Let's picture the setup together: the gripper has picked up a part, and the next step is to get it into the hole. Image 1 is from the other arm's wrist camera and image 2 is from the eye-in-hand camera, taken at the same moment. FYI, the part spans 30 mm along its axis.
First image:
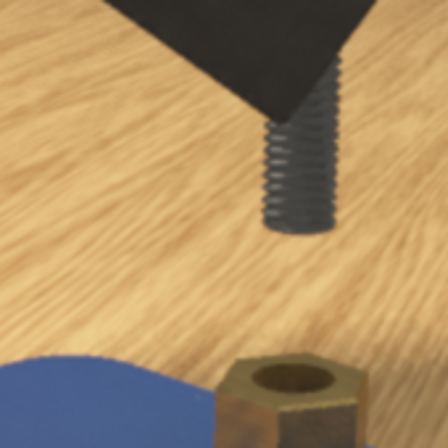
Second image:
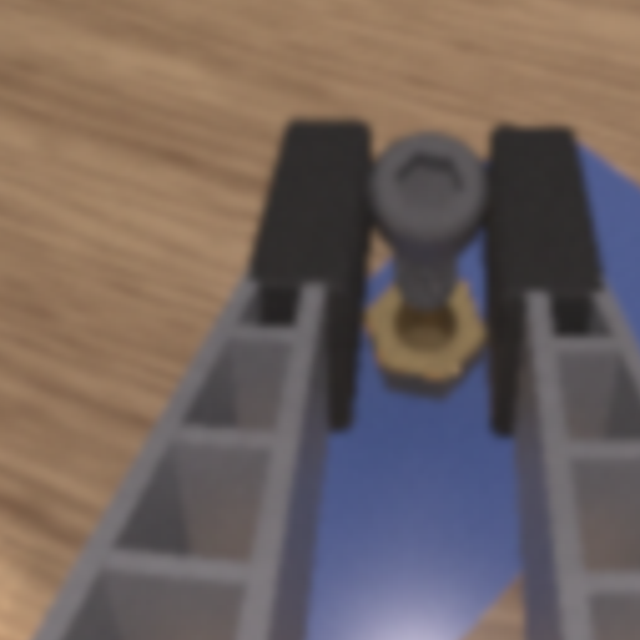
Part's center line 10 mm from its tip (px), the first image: (301, 131)
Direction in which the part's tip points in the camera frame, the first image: [-0.08, 0.93, 0.35]
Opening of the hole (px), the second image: (425, 323)
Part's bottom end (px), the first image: (298, 225)
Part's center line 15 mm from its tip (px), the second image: (427, 235)
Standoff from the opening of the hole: 17.0 mm
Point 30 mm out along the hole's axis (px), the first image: (302, 101)
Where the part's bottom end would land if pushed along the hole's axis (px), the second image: (424, 323)
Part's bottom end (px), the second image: (426, 281)
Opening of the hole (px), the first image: (293, 378)
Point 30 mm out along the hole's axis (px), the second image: (428, 242)
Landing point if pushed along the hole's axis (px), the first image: (294, 377)
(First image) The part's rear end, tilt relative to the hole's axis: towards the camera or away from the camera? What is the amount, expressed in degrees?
0 deg
